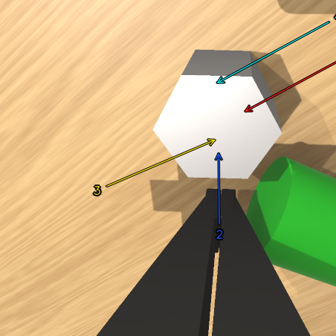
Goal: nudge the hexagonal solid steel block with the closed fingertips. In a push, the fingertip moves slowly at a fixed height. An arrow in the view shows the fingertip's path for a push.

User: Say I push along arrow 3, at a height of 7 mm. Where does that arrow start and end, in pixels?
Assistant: From (106, 186) to (214, 140)

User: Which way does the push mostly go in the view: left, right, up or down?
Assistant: right

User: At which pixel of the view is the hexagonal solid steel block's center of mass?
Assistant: (220, 111)

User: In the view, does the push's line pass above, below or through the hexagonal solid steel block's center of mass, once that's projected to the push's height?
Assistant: Below it

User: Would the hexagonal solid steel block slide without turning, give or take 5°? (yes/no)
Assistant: no
